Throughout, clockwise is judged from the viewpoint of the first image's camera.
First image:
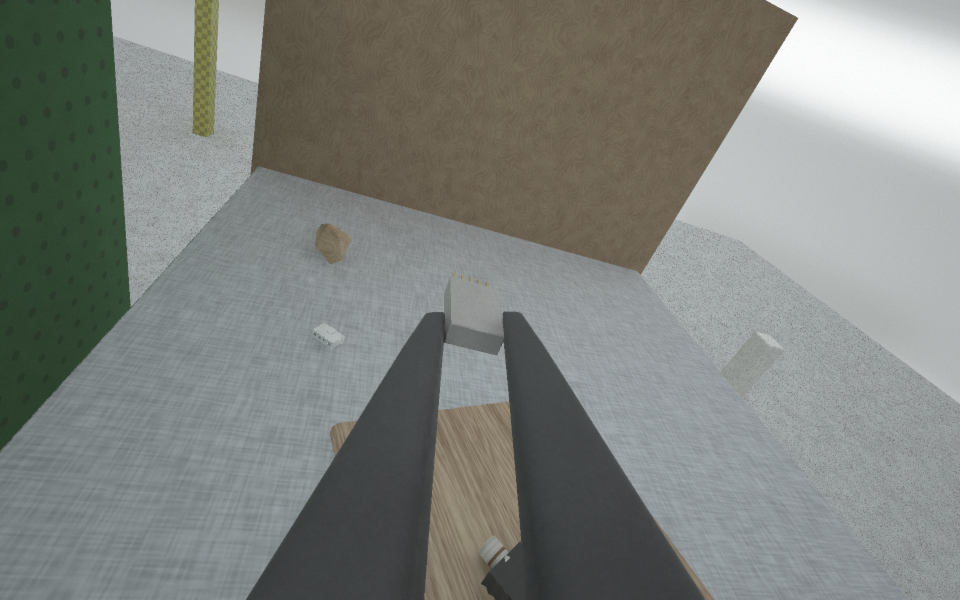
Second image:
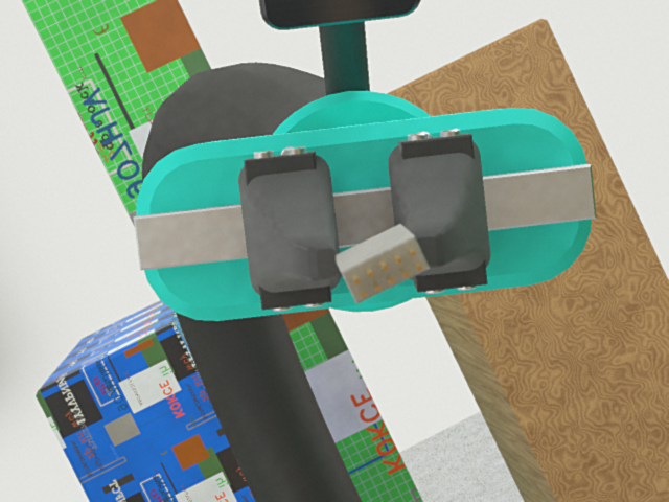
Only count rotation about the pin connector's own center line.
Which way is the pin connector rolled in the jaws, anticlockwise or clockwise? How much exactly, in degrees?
19 deg clockwise
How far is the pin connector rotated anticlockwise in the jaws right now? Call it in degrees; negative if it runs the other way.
-19
